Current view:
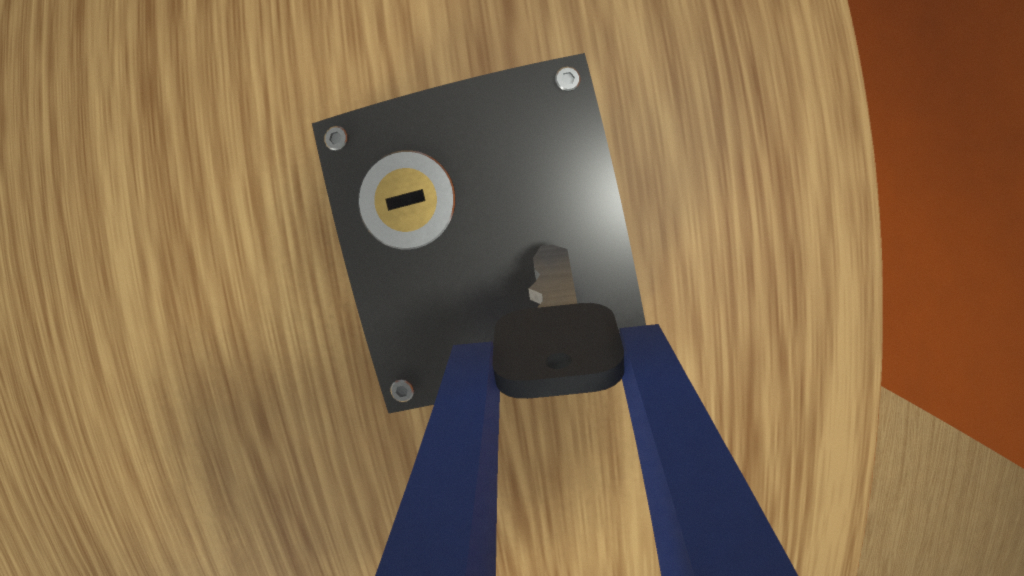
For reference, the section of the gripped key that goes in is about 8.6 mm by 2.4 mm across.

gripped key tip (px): [547, 250]
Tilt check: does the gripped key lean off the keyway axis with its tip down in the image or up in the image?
up
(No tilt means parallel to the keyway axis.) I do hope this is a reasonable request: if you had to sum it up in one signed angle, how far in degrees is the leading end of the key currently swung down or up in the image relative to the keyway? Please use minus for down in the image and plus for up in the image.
+20°
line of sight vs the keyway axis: 11°
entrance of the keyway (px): [405, 199]
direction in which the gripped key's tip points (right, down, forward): [0.01, -0.48, 0.88]
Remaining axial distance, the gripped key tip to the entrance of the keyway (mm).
Can't tell exactly from nearly end-on: roughly 0 to 9 mm. A look from the side would settle it.
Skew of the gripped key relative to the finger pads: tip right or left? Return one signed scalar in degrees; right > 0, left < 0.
0
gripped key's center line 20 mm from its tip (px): [551, 296]
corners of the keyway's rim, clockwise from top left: [385, 198], [422, 188], [425, 201], [388, 210]
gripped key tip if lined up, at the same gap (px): [400, 199]
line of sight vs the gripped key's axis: 25°
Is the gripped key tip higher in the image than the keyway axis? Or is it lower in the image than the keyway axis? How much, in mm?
11.1 mm lower
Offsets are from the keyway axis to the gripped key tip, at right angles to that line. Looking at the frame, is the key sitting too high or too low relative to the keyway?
Too low
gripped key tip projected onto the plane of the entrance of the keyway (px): [545, 248]
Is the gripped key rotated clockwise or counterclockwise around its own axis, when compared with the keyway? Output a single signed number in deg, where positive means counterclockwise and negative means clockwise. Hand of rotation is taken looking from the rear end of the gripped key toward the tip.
-6
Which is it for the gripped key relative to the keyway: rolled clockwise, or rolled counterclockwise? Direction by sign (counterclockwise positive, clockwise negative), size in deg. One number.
-6
